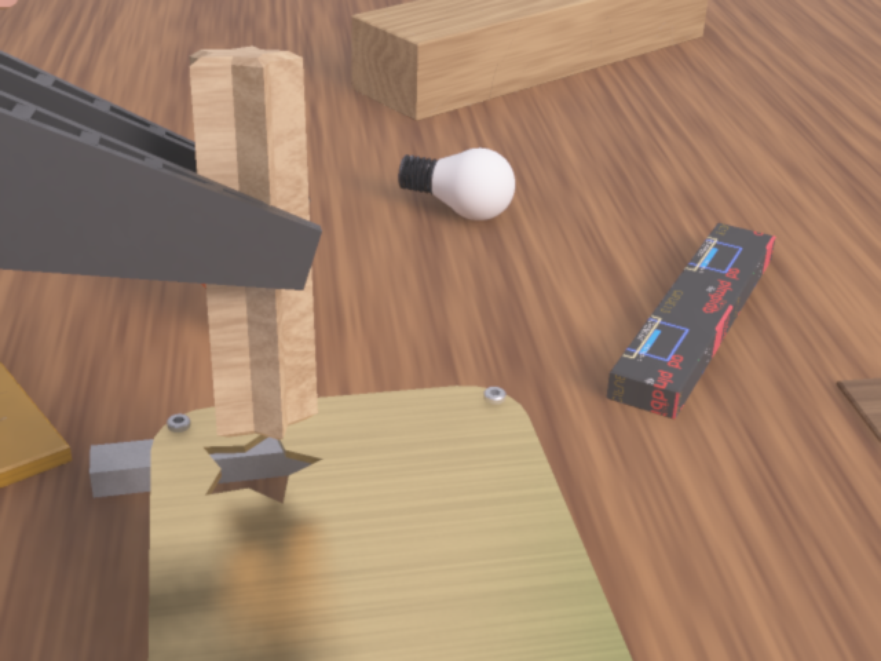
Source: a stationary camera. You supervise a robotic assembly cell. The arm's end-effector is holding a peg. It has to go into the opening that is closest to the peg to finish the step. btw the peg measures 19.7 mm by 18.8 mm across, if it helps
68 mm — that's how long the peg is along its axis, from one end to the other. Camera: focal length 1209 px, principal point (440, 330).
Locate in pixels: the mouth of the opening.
(257, 465)

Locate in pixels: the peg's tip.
(262, 423)

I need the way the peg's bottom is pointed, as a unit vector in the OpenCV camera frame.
[0.00, 0.94, 0.35]

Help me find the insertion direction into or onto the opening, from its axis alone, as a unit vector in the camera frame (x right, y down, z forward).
[-0.03, 0.84, 0.53]

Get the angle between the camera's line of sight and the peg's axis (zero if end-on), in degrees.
65.3

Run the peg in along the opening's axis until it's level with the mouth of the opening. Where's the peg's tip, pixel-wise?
(265, 474)

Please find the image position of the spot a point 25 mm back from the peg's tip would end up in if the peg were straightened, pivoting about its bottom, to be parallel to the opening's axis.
(255, 309)

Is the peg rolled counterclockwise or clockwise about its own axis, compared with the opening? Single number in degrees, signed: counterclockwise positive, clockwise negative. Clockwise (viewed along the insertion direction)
0.0

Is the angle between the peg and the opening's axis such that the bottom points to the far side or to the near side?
Near side

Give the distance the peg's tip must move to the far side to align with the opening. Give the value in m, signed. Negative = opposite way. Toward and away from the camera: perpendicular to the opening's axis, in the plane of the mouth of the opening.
0.003

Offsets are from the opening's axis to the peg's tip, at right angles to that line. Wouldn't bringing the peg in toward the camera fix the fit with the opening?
No
